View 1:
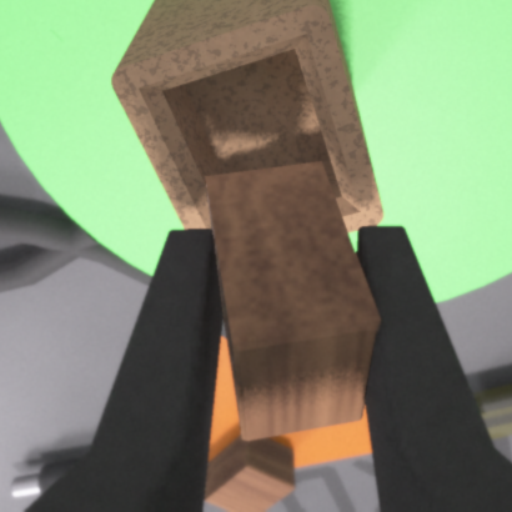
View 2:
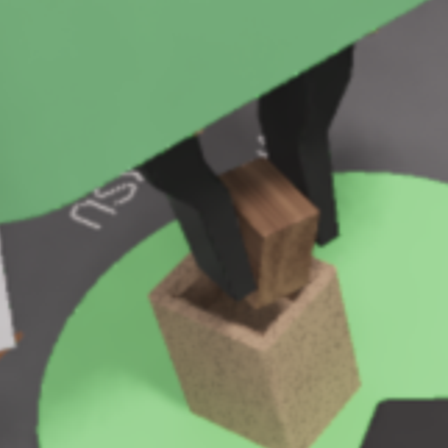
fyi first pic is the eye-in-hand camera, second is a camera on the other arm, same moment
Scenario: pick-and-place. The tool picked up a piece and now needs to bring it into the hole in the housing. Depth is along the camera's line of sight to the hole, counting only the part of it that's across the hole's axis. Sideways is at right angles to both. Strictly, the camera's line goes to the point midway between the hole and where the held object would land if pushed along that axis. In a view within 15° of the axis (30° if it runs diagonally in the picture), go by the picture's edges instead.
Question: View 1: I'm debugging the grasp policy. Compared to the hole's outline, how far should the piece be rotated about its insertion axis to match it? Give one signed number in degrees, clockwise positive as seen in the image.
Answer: -17°
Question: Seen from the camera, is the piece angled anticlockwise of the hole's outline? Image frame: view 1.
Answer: No
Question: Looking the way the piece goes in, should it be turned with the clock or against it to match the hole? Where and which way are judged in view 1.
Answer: Against it
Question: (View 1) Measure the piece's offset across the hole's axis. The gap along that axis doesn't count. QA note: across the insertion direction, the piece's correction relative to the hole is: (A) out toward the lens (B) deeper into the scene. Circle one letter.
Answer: A
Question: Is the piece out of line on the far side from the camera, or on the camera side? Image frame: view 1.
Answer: On the far side from the camera, 5 mm.
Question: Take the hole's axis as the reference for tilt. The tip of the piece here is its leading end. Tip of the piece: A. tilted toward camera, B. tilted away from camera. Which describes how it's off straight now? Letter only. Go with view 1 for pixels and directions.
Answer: A
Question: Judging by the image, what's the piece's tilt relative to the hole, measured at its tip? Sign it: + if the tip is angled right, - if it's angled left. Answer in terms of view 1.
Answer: -11°
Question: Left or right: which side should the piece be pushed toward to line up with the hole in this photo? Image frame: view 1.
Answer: left
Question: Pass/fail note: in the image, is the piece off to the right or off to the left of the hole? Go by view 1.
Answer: Off to the right
